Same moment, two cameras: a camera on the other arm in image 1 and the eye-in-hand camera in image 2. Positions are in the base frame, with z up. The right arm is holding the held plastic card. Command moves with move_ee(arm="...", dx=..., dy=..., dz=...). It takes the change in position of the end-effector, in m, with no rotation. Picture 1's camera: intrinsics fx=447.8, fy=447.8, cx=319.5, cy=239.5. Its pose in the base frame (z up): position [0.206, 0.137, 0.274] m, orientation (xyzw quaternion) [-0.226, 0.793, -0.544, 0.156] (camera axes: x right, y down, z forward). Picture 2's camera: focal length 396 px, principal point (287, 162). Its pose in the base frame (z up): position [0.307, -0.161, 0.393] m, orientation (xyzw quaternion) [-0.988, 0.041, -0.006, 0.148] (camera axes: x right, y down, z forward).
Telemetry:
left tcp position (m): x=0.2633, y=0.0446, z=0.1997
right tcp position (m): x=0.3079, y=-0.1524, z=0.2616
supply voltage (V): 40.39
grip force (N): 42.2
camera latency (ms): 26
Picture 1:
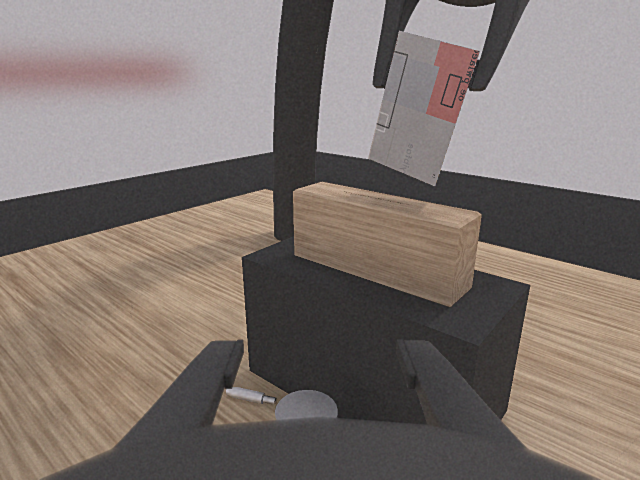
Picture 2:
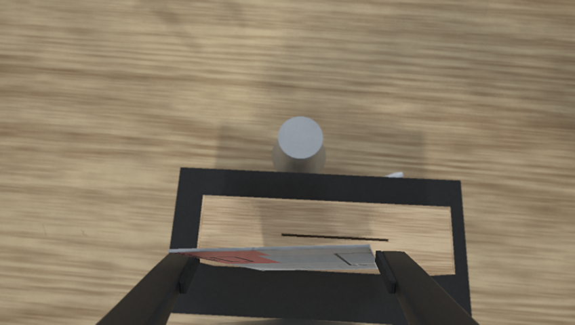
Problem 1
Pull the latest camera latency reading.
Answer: 26 ms
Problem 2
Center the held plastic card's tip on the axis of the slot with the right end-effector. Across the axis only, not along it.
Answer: move_ee(arm="right", dx=0.0114, dy=0.0151, dz=0.0000)
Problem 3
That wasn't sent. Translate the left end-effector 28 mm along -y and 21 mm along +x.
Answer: move_ee(arm="left", dx=0.0210, dy=-0.0280, dz=0.0000)
